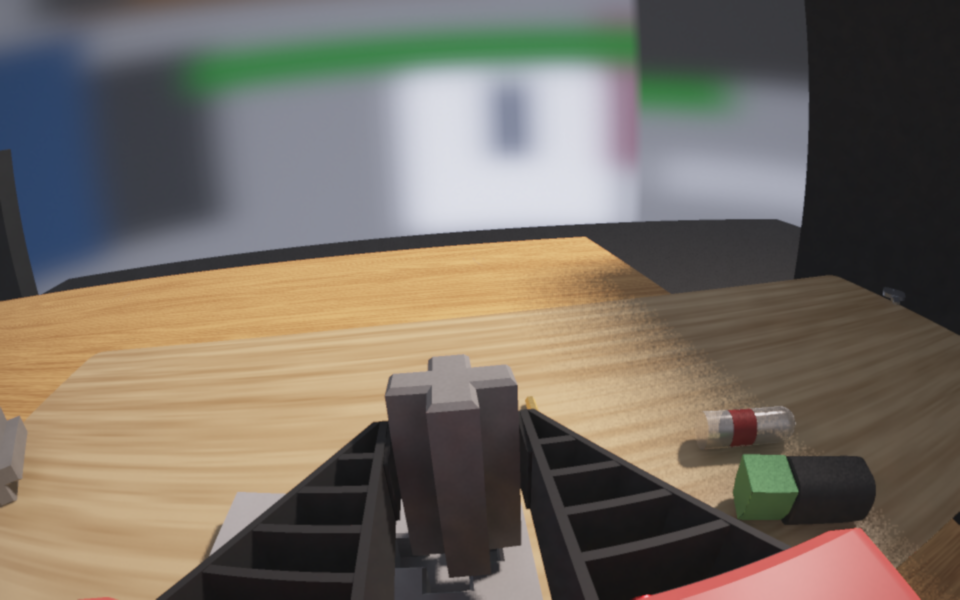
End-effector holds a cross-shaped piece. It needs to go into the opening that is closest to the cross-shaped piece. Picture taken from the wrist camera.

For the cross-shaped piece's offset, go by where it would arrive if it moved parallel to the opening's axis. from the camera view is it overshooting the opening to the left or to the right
to the right
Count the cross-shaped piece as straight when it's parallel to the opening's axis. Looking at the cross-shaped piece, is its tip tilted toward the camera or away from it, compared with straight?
toward
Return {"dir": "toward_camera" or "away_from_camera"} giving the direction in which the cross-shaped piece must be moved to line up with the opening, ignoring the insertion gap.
{"dir": "away_from_camera"}
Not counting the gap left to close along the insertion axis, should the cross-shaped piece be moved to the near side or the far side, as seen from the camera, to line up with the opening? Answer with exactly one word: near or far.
far
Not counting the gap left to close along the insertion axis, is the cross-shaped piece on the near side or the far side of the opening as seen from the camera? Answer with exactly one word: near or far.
near
